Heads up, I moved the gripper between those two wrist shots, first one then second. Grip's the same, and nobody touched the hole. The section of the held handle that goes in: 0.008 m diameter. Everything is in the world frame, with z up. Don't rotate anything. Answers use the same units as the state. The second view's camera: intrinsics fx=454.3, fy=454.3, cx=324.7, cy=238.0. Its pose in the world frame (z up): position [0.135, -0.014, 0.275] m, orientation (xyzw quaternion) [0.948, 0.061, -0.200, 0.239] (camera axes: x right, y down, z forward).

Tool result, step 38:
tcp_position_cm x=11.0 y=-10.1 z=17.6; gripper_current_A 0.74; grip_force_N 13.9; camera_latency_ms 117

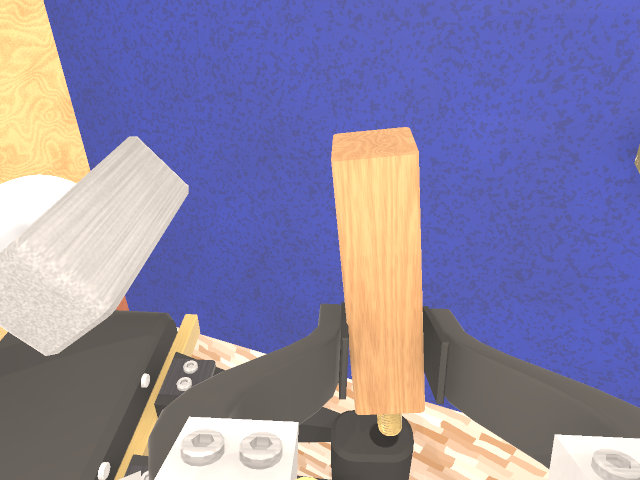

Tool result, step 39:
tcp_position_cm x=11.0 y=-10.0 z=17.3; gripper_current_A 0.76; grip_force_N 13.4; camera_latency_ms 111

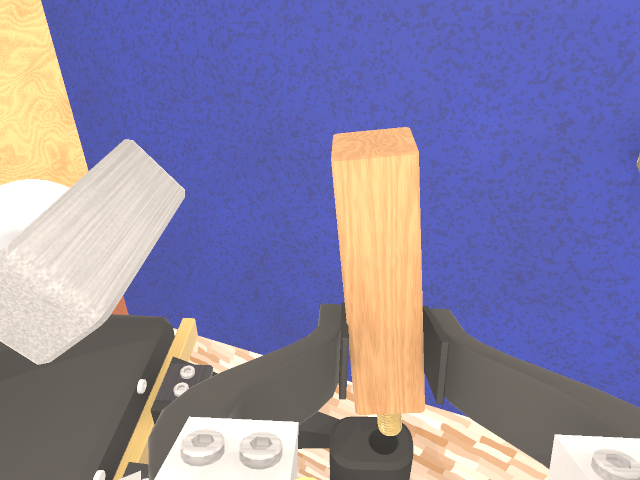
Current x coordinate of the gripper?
11.0 cm
